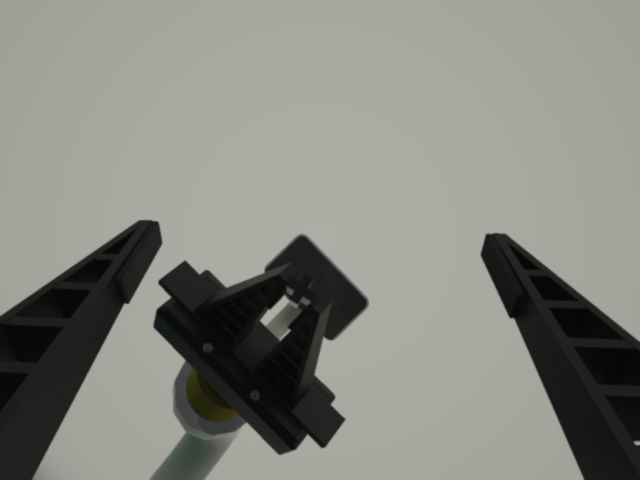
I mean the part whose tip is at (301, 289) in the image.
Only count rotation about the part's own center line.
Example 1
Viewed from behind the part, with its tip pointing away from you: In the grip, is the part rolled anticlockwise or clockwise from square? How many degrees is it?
clockwise, 12°
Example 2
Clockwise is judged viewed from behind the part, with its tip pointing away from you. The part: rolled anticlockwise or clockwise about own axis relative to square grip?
clockwise
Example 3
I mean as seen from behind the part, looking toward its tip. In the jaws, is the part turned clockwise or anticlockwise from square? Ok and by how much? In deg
clockwise, 12°
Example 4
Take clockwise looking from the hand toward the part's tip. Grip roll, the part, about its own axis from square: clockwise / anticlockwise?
clockwise
